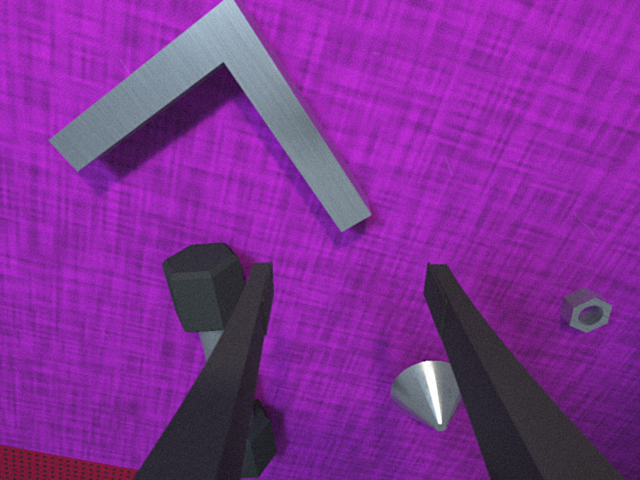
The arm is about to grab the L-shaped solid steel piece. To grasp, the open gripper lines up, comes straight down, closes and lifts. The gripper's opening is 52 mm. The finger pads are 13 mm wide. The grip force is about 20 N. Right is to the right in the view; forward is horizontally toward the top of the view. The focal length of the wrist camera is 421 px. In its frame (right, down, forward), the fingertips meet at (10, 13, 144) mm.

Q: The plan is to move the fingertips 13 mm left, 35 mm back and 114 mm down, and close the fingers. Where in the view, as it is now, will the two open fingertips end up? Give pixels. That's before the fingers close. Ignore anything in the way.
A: (273, 227) and (357, 228)

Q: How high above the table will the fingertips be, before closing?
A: 12 mm

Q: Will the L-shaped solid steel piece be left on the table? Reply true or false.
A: true
